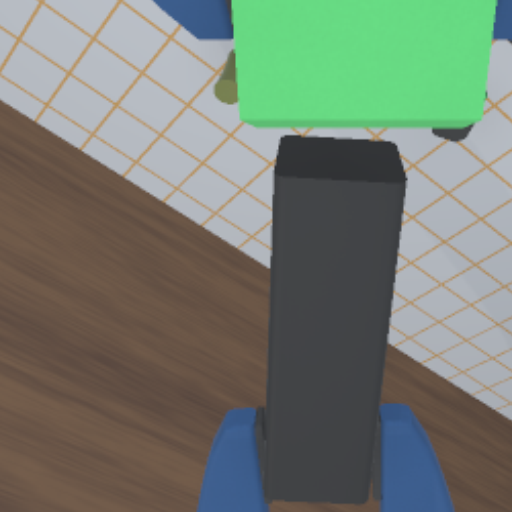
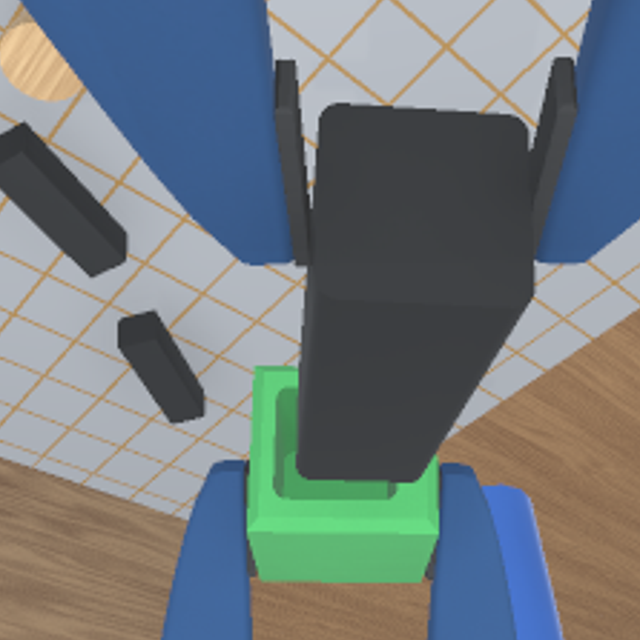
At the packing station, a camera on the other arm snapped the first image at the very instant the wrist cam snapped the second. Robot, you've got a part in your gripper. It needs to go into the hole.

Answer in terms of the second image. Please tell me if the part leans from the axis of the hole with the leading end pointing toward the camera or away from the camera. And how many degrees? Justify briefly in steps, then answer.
Leading end at (360, 420)
50 mm back along its center line: (395, 305)
If it were straight, that would be at (371, 271)
The difference has a component of 31.8 px toward the camera
At about 6.38 px/mm, that's 31.8 / 6.38 = 5.0 mm
Its tail end leans asin(5.0 / 50) = 6° that way, so its leading end points away from the camera
Final answer: Away, 6°
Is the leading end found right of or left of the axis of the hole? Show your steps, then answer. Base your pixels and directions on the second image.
Leading end at (360, 420), hole at (335, 442)
Gap along the axis ≈ 12.4 mm
Pushed straight in, it lands at (358, 445)
Its miss has a component of 22.8 px right
Scale that way ≈ 5.02 px/mm
Offset = 22.8 / 5.02 = 4.5 mm
Final answer: Right
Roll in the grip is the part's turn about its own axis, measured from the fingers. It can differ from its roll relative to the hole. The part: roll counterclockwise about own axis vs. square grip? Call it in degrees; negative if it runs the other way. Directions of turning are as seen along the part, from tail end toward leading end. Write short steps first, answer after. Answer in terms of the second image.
Across its leading end, its midline runs from (297, 417) to (422, 422)
Square in the fingers, that would run from (297, 418) to (422, 422)
So it's rolled about 0°
Final answer: 0
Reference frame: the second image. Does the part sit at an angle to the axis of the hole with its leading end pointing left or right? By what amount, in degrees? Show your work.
Leading end at (360, 420)
50 mm back along its center line: (395, 305)
If it were straight, that would be at (371, 271)
The difference has a component of 24.7 px right
At about 7.37 px/mm, that's 24.7 / 7.37 = 3.4 mm
Its tail end leans asin(3.4 / 50) = 4° that way, so its leading end points left
Final answer: Left, 4°
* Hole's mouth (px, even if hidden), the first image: (365, 93)
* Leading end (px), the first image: (339, 157)
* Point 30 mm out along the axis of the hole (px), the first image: (361, 234)
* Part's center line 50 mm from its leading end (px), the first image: (323, 372)
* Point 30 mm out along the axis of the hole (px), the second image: (336, 374)
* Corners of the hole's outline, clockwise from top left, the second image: (276, 386), (396, 388), (397, 500), (272, 499)
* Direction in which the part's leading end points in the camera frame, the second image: [-0.09, 0.23, 0.97]
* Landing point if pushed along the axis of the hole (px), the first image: (340, 94)
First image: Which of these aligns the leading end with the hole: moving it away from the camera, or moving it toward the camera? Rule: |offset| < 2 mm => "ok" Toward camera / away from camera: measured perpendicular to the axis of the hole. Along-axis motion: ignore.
ok
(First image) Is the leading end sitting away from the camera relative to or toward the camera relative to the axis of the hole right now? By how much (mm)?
Toward, 0.9 mm
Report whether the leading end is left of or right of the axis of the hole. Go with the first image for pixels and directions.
Left
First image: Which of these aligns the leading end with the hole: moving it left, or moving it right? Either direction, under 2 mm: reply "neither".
Right
